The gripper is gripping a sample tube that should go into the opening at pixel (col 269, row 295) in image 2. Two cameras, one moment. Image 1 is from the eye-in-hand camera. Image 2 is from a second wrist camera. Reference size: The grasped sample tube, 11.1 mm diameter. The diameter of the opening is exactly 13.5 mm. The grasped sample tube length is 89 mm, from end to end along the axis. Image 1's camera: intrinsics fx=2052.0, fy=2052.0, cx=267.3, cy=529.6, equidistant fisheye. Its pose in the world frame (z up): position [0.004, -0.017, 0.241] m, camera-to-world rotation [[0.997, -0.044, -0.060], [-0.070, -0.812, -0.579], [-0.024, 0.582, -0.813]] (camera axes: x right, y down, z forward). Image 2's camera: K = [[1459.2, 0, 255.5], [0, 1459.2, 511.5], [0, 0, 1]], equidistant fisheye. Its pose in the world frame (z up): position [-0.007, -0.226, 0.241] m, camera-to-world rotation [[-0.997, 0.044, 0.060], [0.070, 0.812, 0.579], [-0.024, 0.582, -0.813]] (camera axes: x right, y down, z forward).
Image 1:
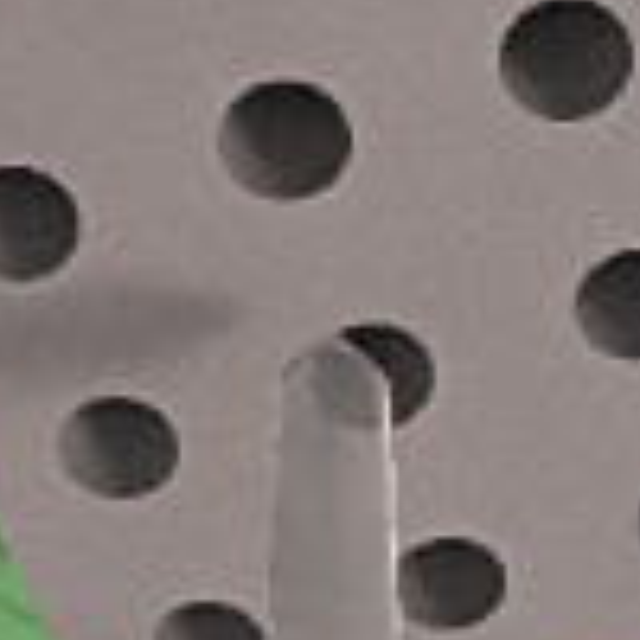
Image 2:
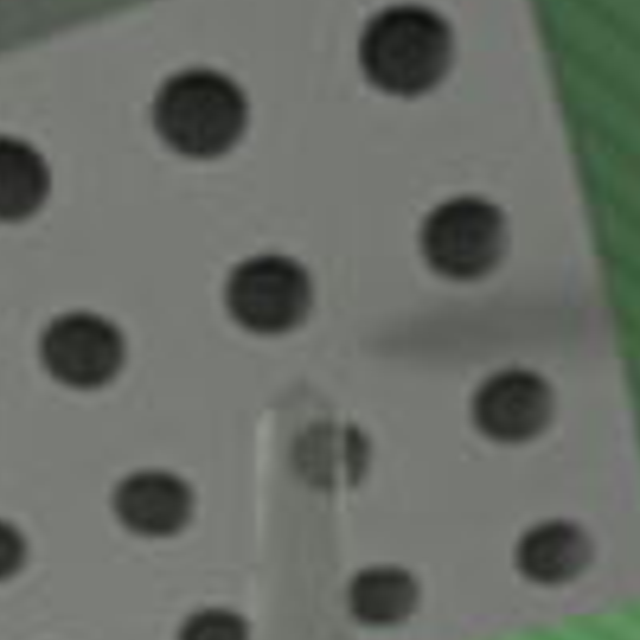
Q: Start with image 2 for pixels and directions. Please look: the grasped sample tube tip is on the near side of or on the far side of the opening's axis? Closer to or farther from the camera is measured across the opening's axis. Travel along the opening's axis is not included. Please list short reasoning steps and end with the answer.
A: Image 2: tip at (301, 388), opening at (269, 295)
Image 1: tip at (331, 346), opening at (372, 377)
Let g be the gap along the axis, d the offset away from image 2's camera, and s the offset to the right in image 2
s ≈ 4.6 mm
In image 2 it looks 13.0 mm out along the axis: 0.46 g + 0.89 d - 0.02 s = 13.0
In image 1 it looks -3.3 mm out along the axis: 0.52 g - 0.85 d - 0.05 s = -3.3
Solving: g = 9.8 mm, d = 9.6 mm
=> Far side
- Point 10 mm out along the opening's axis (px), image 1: (374, 428)
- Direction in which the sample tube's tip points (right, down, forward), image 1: [0.02, -0.58, 0.81]
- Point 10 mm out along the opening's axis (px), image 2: (268, 328)
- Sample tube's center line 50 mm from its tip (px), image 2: (301, 614)
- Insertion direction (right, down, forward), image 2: [0.02, -0.58, 0.81]
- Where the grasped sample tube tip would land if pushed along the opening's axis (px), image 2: (300, 353)
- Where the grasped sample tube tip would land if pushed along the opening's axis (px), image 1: (330, 298)
